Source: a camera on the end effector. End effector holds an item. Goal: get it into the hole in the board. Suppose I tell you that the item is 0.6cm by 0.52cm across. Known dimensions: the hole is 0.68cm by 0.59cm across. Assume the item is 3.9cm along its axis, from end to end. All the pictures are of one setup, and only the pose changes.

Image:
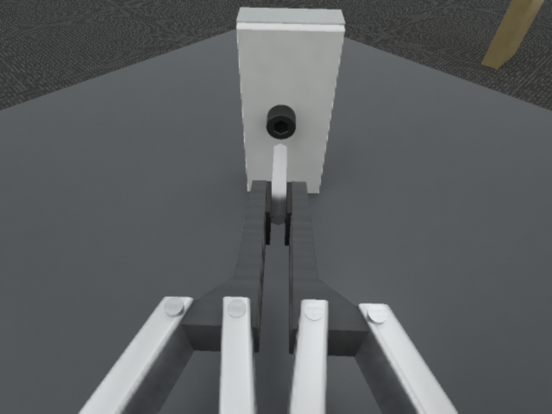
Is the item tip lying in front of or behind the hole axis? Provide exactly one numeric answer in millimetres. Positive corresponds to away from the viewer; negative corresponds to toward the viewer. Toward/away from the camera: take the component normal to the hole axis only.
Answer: 0.0
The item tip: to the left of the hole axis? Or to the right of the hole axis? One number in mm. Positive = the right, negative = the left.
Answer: 0.0
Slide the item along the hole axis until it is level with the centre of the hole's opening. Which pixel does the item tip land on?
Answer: (281,127)

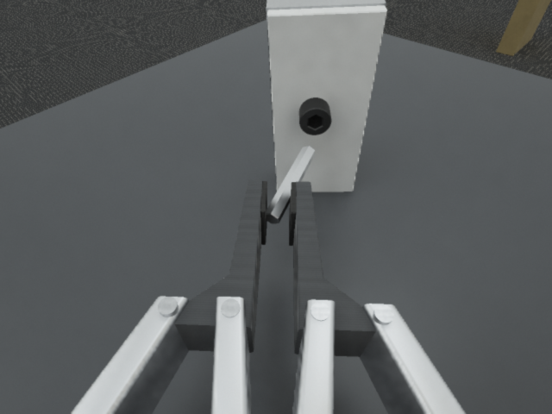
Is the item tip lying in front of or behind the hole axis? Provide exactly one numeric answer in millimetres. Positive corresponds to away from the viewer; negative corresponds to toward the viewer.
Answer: +6.6
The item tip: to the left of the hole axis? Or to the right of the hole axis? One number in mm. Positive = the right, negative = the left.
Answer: -3.6
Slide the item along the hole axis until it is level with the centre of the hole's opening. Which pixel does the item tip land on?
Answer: (307,136)

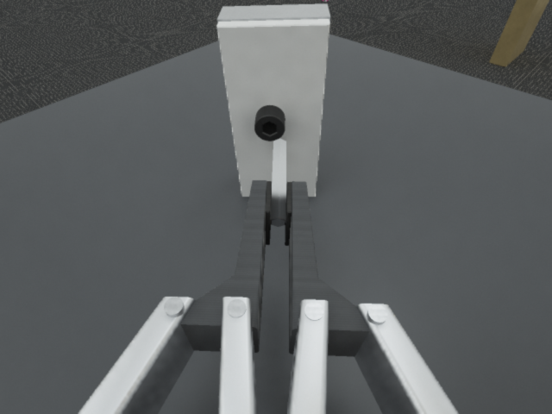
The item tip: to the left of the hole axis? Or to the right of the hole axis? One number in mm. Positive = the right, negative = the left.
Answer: +4.6
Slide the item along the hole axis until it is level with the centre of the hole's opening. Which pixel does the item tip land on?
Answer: (280,129)

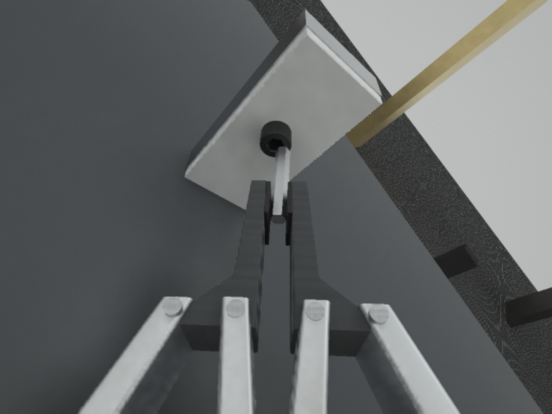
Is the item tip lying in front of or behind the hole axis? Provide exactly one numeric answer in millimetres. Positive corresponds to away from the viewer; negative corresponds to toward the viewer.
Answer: +2.5
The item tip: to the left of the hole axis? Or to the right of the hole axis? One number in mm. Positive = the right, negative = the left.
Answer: +3.2
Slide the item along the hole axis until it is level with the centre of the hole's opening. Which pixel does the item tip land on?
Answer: (283,150)

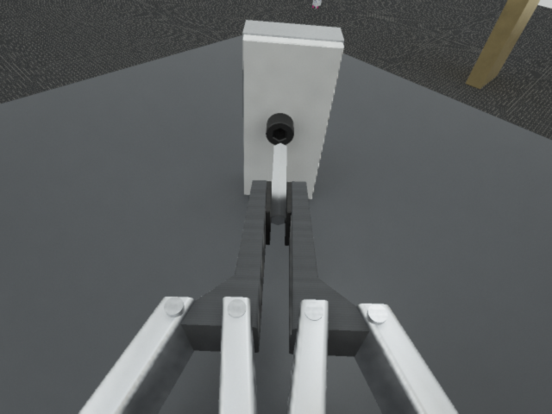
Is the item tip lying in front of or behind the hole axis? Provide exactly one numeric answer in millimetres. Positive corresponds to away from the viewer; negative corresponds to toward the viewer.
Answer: -6.4
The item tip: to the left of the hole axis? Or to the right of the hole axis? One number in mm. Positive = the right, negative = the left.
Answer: +0.4
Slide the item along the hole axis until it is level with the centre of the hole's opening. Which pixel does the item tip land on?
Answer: (281,122)

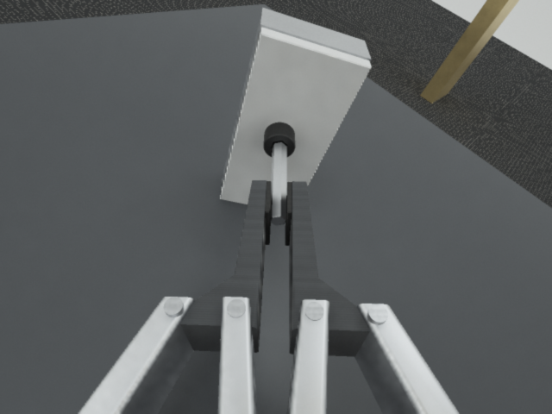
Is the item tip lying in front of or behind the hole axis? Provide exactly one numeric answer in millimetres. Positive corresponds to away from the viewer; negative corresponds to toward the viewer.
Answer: -0.3
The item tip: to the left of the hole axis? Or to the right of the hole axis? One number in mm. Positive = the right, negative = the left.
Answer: +0.1
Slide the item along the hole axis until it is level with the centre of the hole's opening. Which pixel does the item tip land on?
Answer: (279,146)

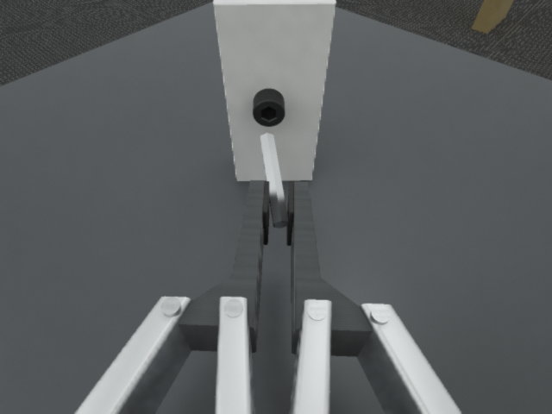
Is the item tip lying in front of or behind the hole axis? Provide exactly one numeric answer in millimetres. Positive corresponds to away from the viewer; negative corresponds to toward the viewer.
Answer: +3.2
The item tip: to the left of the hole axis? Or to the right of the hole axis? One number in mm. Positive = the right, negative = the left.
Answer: -0.9
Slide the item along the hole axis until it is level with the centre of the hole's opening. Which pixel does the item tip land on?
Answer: (266,120)

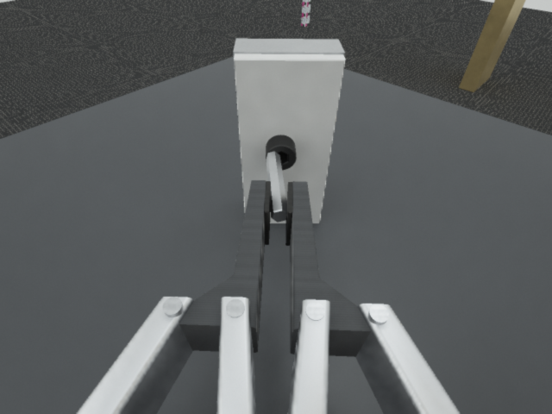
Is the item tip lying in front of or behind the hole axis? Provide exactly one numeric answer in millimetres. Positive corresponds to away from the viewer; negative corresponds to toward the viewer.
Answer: -1.3
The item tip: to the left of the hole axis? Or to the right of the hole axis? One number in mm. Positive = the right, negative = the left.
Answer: -3.4
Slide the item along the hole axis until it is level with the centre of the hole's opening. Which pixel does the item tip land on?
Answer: (272,156)
